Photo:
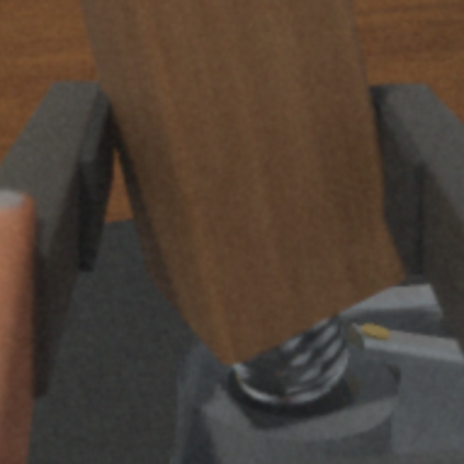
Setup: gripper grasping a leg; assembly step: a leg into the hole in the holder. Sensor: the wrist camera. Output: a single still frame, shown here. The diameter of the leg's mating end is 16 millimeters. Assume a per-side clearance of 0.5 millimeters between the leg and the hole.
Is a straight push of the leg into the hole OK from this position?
Not yet. Swing the leg's rear end 14° right and 10° to the far side, pivoting on its tip. Shift the leg 0.6 mm left and 1.6 mm to the far side. Then slide it straight in.

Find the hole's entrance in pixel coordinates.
[288, 378]

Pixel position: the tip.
[293, 367]

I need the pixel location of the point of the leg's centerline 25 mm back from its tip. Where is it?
[255, 200]

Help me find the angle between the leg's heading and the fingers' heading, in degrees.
82

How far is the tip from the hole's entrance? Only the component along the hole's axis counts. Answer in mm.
2.4 mm

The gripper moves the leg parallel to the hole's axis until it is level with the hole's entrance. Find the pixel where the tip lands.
[292, 385]

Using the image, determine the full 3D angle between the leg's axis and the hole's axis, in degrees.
17
